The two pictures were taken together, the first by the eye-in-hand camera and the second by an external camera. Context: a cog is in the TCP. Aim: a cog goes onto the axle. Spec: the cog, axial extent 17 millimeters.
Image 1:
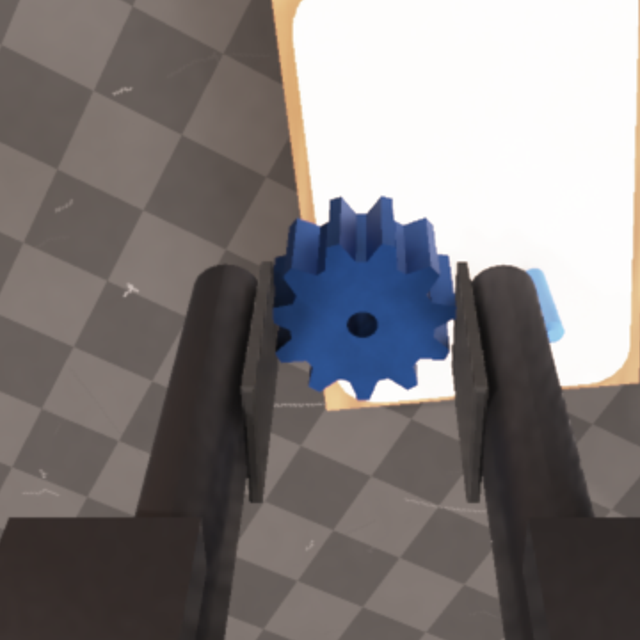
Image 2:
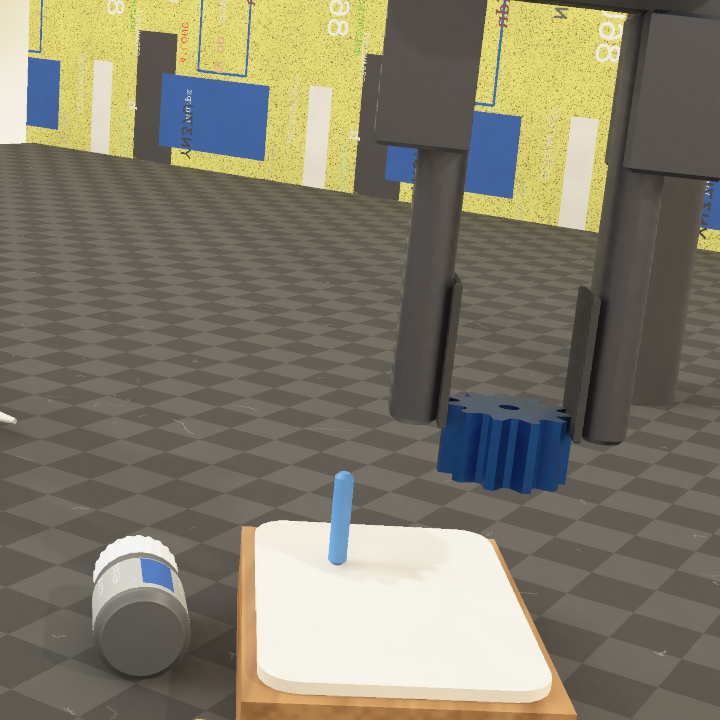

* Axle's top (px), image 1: (553, 335)
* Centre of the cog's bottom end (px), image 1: (362, 272)
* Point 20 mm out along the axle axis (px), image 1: (572, 391)
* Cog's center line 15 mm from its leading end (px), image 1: (362, 317)
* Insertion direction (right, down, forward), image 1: [-0.02, -0.47, 0.88]
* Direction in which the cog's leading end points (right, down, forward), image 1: [0.00, -0.52, 0.85]
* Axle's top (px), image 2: (344, 472)
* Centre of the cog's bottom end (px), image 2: (500, 474)
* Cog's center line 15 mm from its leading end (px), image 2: (507, 416)
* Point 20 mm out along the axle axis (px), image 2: (351, 400)
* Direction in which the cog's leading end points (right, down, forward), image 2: [-0.11, 0.98, 0.18]
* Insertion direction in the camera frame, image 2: [-0.09, 0.97, 0.24]
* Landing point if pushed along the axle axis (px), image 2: (495, 511)
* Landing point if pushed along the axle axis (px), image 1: (361, 248)

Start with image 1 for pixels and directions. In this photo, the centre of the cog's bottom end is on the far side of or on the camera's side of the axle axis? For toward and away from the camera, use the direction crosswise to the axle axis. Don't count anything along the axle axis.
Camera's side

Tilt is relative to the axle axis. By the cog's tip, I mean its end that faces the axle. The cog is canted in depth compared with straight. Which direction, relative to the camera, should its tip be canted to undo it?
Away from the camera

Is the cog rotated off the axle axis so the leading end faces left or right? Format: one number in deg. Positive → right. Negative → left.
2

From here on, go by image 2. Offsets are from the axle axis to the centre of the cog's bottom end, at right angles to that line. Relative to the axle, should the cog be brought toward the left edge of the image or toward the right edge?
It should be brought toward the left edge.

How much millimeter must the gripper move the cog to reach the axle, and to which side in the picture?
40 mm to the left
